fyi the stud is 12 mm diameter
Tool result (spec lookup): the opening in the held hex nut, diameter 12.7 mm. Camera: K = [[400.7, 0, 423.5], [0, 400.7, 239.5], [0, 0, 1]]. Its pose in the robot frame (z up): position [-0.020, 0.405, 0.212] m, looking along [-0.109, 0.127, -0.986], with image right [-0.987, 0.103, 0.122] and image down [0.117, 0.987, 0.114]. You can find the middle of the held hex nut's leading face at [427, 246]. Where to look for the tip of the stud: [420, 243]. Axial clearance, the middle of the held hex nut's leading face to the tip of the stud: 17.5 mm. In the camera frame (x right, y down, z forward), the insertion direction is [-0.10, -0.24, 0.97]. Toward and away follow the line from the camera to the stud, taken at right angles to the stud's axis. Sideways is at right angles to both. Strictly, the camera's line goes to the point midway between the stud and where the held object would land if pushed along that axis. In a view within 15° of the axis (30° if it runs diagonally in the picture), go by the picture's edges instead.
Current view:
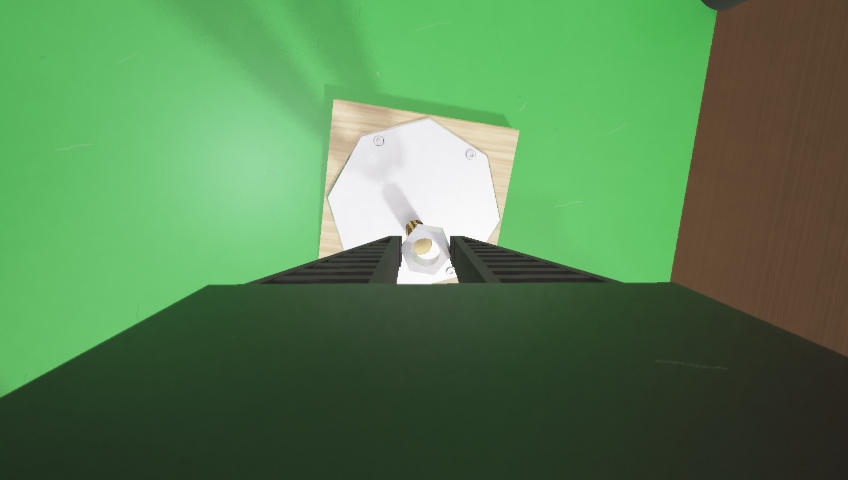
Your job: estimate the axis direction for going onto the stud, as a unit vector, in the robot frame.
[-0.03, -0.12, -0.99]
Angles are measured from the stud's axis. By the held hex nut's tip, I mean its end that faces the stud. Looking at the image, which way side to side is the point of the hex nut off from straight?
Right
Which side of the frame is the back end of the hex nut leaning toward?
Left
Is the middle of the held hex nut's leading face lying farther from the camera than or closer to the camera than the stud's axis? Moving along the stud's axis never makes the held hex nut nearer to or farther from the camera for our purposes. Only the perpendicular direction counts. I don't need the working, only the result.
Closer
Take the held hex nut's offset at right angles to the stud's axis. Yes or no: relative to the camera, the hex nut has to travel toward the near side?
No
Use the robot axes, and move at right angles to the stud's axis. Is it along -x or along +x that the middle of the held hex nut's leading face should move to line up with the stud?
+x
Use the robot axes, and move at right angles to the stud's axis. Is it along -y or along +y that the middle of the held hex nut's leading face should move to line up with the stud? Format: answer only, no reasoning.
+y
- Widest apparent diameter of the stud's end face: 23 px
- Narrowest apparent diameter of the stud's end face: 22 px
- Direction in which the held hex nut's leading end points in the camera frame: [0.10, -0.26, 0.96]
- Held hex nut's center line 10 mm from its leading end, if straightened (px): [430, 251]
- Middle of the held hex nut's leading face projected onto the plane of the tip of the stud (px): [423, 237]
